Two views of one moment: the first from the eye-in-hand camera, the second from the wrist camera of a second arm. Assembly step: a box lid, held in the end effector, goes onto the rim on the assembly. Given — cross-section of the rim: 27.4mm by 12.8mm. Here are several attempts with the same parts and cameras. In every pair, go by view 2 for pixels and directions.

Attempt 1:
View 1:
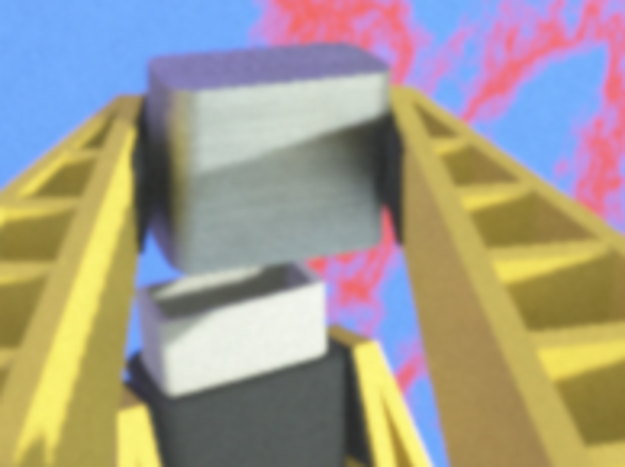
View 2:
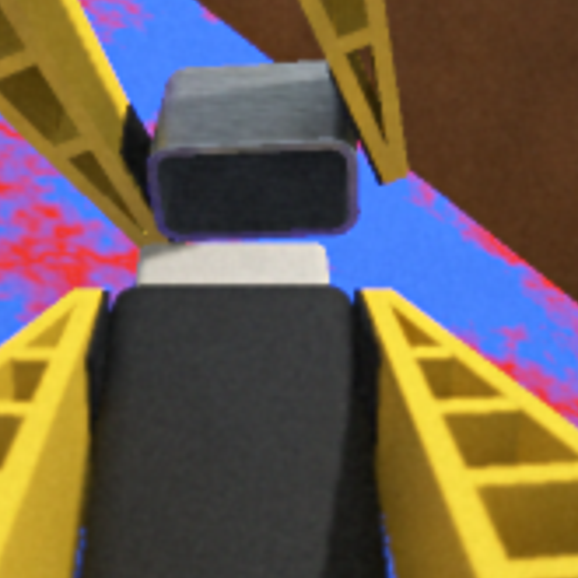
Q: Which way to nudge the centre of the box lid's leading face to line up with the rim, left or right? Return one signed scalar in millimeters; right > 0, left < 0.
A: -3
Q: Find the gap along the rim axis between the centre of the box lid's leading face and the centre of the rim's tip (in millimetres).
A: 11 mm

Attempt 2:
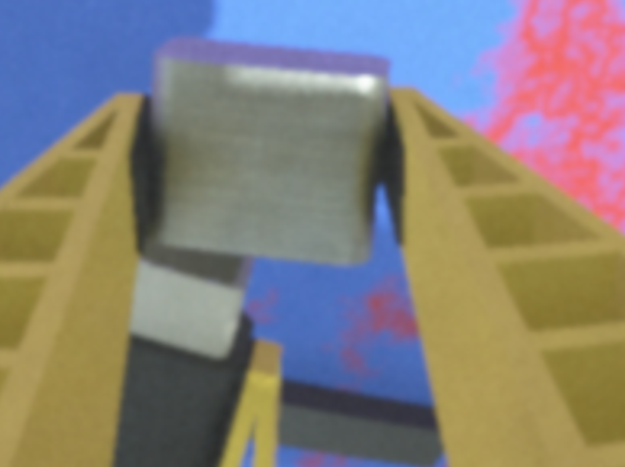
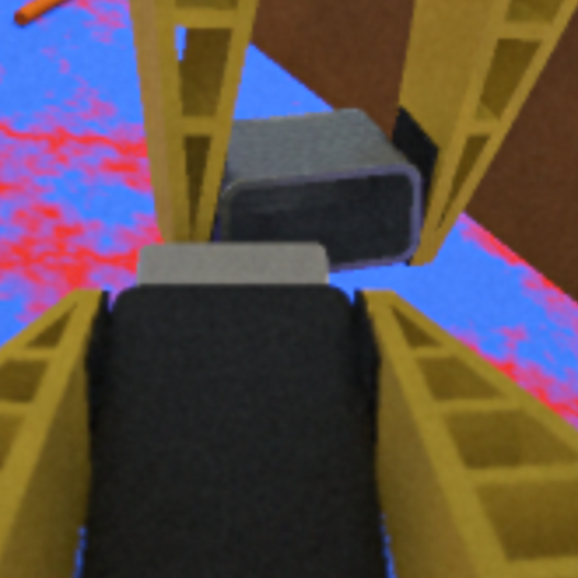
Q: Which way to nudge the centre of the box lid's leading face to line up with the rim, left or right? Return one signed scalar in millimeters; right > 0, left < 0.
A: -14
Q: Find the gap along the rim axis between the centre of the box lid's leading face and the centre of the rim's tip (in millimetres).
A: 9 mm

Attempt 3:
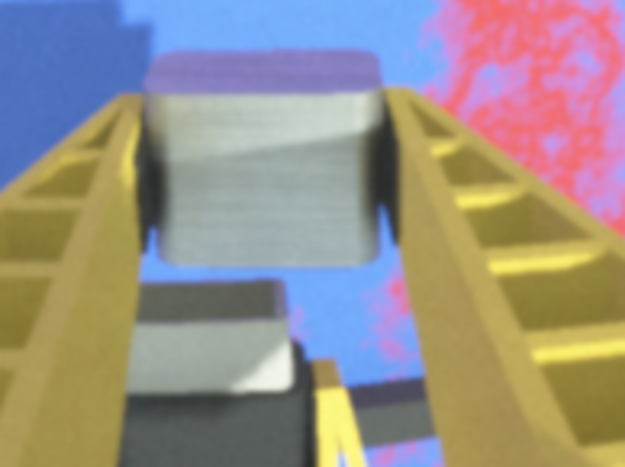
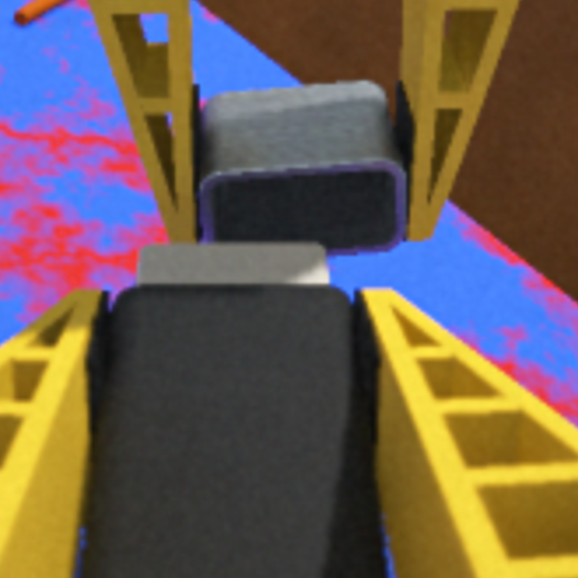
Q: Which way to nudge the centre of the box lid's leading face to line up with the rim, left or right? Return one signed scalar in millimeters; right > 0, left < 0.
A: -11
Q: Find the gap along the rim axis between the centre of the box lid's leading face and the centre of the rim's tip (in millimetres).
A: 13 mm

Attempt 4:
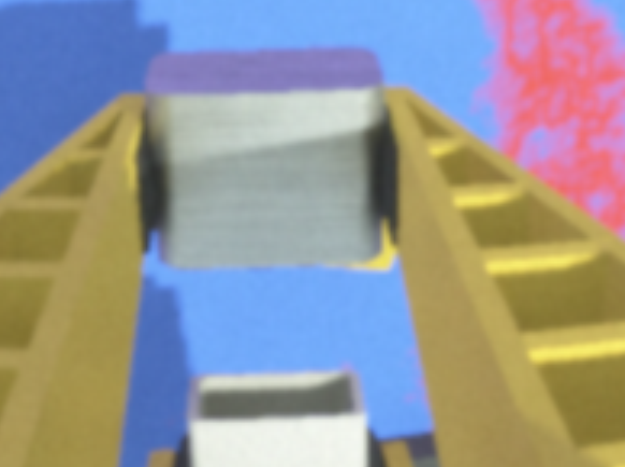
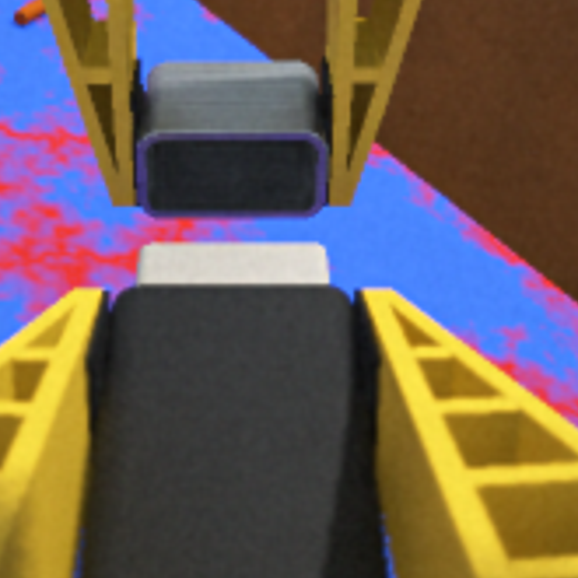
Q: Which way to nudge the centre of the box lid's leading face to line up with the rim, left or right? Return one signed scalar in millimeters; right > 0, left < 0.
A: 0
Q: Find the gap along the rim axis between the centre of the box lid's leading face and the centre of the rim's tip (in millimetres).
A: 29 mm
